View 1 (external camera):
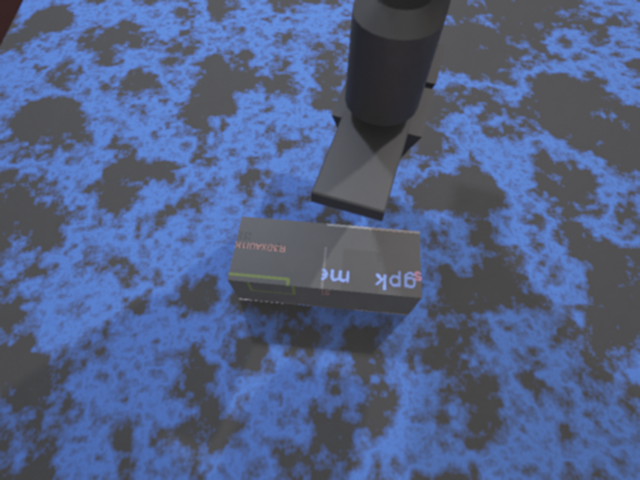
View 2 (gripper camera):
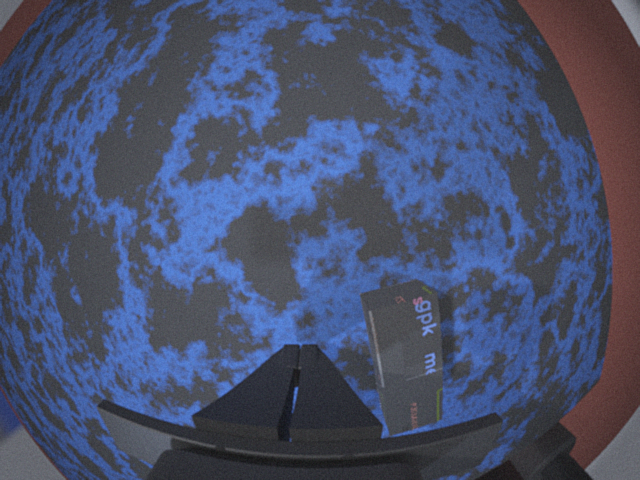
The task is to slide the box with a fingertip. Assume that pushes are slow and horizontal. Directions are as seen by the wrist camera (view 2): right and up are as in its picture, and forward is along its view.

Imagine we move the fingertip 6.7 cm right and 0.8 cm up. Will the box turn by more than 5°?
Yes
